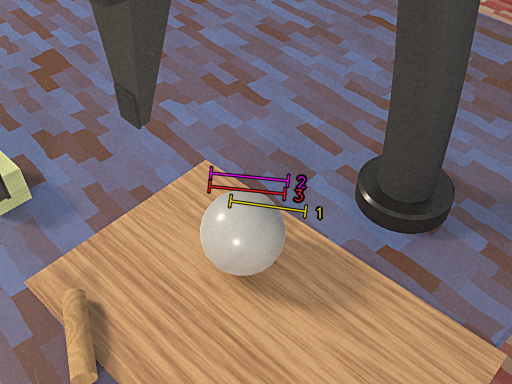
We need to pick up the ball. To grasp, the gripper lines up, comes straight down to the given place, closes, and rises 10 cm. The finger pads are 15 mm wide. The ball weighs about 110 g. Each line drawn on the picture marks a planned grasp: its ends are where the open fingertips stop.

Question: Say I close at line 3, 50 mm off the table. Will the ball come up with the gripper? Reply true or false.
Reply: false
